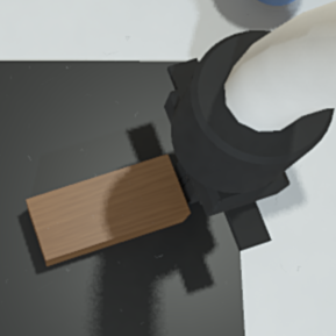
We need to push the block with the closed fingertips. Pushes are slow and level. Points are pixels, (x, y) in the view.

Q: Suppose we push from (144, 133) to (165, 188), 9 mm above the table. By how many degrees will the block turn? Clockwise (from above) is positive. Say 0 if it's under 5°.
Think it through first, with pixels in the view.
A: In the view, it goes mostly down.
The center of mass is at (106, 210).
The push's line passes right of the center of mass.
Pushing down, right of the center of mass, turns it clockwise.
Answer: 27
